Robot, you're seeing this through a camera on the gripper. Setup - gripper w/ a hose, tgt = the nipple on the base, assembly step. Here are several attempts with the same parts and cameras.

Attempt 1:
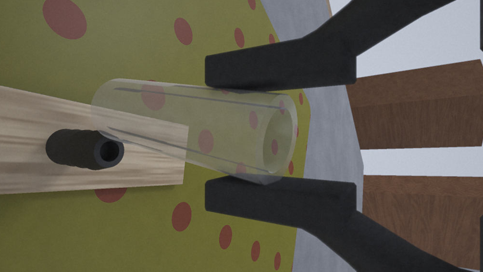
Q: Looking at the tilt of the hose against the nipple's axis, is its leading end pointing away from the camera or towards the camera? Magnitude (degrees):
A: away, 1°
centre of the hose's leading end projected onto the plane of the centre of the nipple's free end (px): x=112, y=109

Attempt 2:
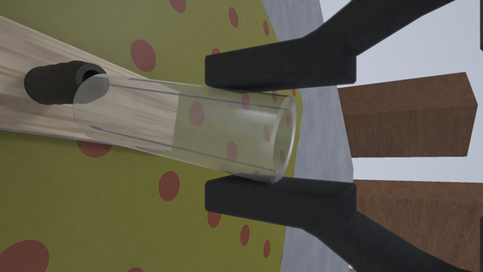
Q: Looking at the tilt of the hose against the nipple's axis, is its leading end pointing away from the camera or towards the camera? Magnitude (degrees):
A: towards, 4°
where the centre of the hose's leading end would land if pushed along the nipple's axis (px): x=94, y=107

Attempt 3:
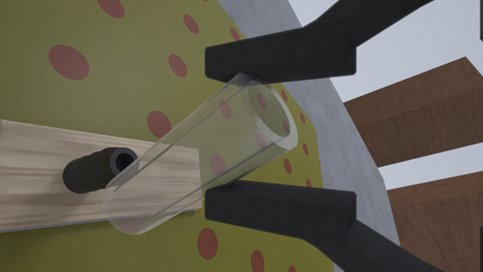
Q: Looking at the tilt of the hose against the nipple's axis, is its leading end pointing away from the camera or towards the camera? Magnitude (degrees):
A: away, 1°
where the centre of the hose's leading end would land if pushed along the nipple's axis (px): x=128, y=203

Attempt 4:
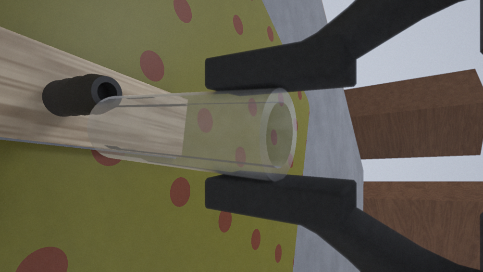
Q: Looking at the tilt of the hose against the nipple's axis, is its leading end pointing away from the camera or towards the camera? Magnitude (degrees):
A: 0°
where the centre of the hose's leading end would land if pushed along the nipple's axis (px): x=111, y=127

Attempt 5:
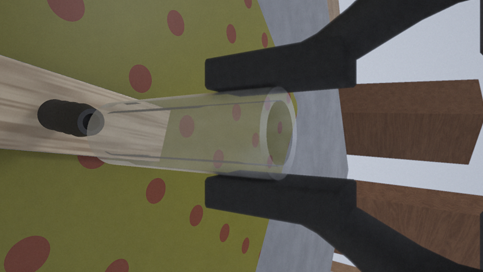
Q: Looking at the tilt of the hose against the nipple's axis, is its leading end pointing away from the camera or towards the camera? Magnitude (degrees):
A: away, 2°
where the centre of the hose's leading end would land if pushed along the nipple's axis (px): x=73, y=123

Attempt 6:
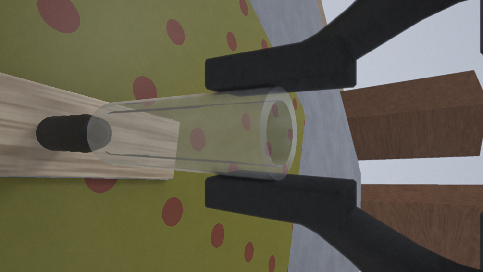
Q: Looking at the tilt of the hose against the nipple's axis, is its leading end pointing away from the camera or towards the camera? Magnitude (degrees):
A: 0°
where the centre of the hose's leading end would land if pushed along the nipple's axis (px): x=97, y=133

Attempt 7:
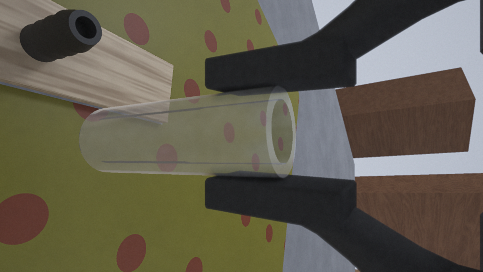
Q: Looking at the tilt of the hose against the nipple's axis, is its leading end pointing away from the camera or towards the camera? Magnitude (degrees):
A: towards, 3°
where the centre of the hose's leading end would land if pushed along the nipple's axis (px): x=94, y=140

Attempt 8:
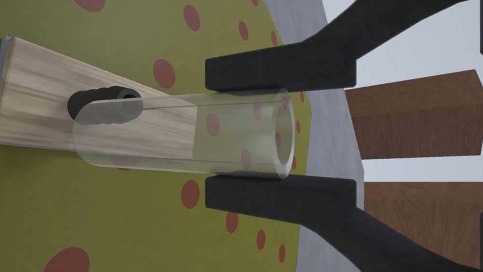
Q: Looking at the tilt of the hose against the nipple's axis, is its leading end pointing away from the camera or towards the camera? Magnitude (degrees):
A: towards, 7°
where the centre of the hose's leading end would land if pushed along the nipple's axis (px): x=97, y=133
